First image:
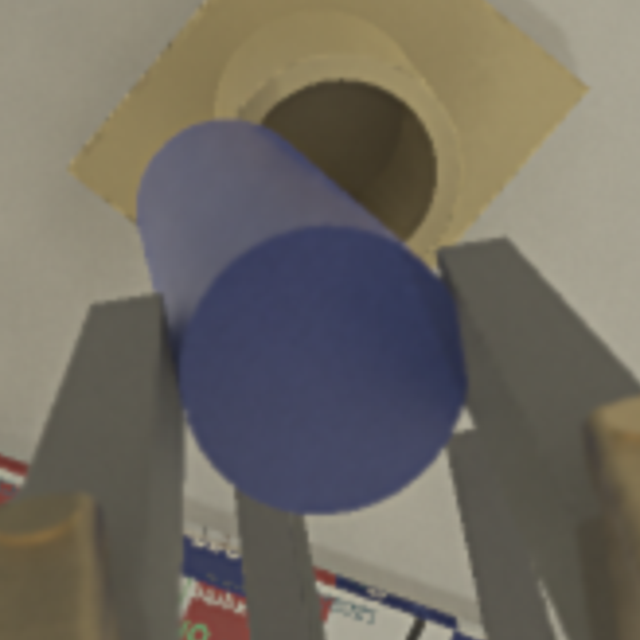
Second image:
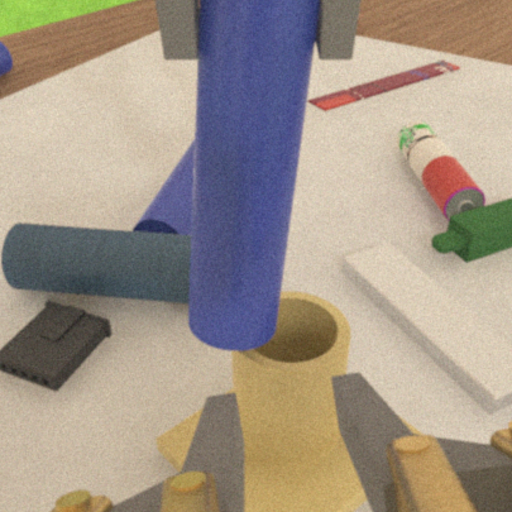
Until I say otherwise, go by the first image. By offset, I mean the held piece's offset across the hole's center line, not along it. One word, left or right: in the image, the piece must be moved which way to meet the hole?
right

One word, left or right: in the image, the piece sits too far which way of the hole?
left

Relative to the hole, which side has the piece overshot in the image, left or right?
Left

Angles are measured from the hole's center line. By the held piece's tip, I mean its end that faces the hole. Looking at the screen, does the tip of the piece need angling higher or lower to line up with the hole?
Higher

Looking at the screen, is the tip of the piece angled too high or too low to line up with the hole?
Too low

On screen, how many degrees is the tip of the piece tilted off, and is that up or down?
6°, down

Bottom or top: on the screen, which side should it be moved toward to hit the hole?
top

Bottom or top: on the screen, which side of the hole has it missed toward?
bottom

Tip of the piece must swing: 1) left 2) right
2

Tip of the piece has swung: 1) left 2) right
1
